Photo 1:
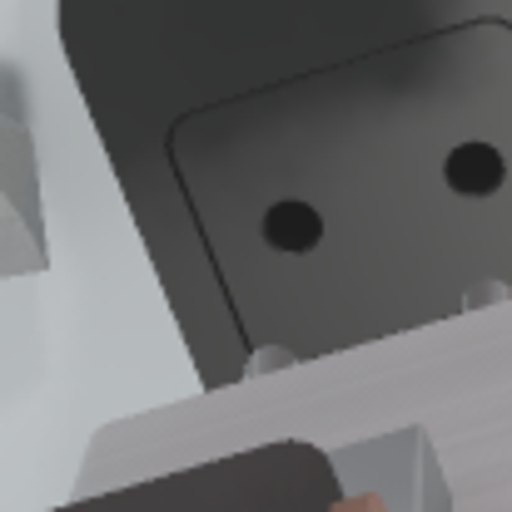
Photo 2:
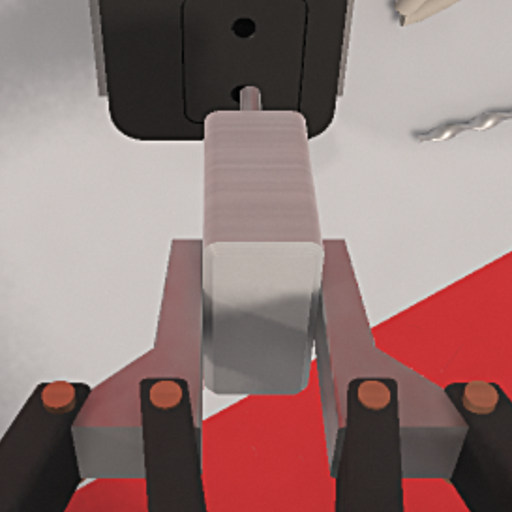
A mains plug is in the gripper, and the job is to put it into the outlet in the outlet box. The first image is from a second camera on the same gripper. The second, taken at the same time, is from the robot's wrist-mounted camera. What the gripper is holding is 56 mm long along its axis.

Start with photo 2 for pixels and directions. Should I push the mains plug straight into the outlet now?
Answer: Yes. It's lined up and straight, so slide it straight in.
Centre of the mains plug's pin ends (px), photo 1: [380, 332]
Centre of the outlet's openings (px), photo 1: [382, 199]
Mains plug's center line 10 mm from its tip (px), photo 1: [377, 394]
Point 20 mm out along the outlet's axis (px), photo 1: [378, 291]
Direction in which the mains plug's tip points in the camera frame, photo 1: [0.02, -0.24, 0.97]
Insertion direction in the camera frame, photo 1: [0.02, -0.24, 0.97]
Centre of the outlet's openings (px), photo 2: [243, 63]
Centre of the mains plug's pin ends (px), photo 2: [248, 129]
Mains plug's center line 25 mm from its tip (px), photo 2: [252, 205]
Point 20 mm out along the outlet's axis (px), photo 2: [245, 111]
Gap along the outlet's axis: 27 mm
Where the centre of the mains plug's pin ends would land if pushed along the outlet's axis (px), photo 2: [245, 62]
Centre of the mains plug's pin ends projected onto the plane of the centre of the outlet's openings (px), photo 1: [385, 203]

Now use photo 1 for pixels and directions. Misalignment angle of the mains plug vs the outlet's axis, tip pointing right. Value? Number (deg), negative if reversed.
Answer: 0
